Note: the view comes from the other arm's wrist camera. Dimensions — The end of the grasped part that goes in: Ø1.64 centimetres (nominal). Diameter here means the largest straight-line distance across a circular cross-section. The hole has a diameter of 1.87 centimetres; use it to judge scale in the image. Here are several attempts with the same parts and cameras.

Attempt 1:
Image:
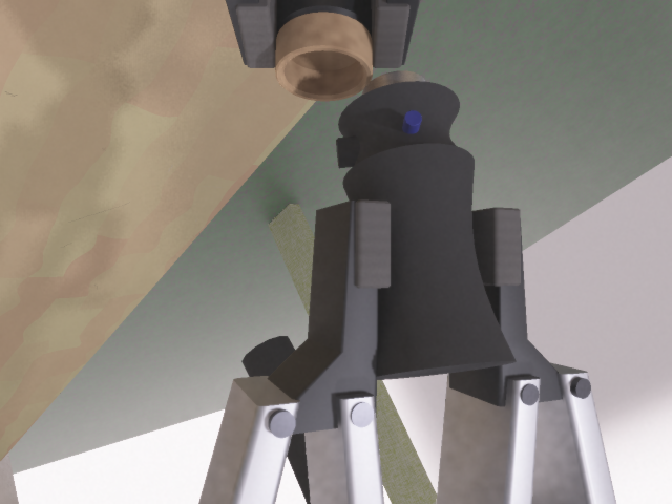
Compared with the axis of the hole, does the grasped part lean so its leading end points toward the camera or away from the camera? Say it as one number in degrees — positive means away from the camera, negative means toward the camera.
3
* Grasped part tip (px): (394, 91)
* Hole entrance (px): (324, 77)
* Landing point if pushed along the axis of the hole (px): (393, 87)

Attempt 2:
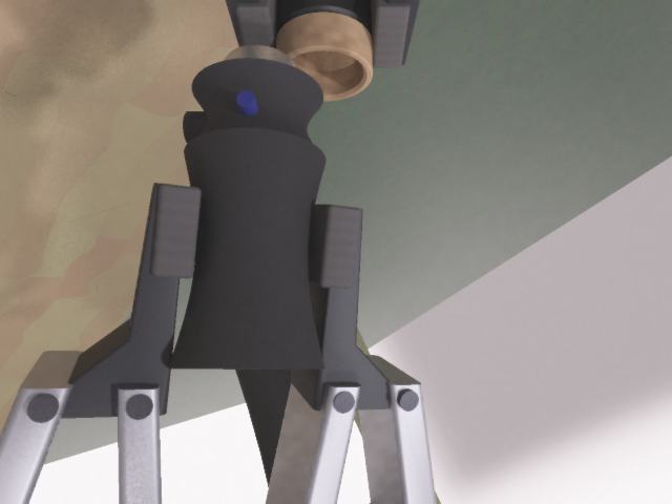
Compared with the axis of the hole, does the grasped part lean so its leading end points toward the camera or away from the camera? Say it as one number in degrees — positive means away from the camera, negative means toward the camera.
0
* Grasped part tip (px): (259, 66)
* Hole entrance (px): (324, 77)
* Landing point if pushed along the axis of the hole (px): (259, 65)

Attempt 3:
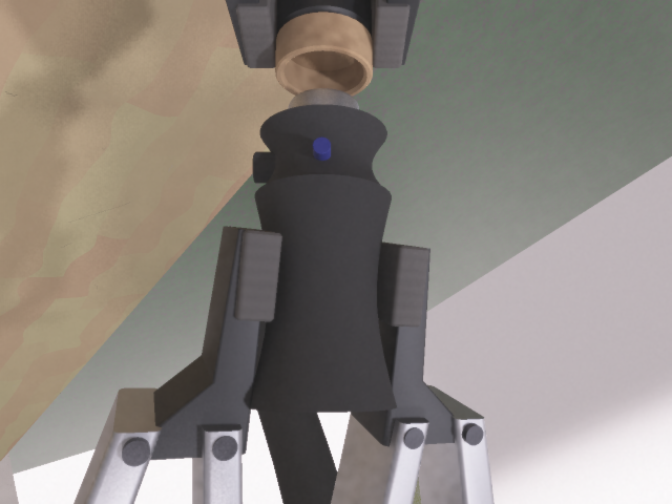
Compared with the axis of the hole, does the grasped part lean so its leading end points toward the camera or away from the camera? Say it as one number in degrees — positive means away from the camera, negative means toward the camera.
0
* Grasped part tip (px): (323, 106)
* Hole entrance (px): (324, 77)
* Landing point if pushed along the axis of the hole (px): (324, 77)

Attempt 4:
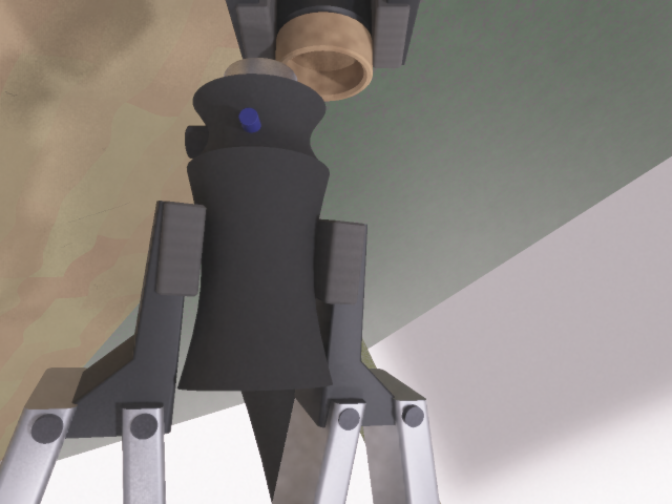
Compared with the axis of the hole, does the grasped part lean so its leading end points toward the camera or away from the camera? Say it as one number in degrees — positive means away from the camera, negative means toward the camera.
-2
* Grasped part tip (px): (260, 77)
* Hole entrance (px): (324, 77)
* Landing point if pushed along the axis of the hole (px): (261, 63)
